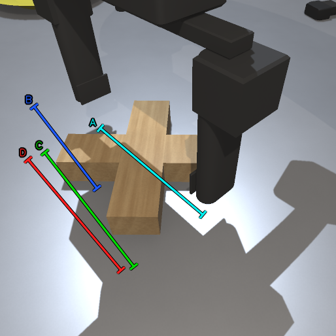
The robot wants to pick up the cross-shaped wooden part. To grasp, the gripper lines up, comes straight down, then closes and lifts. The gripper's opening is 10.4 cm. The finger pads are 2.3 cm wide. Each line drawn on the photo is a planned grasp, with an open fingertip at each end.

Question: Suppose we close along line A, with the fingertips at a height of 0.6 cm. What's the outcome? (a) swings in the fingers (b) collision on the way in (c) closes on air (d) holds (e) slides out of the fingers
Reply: d
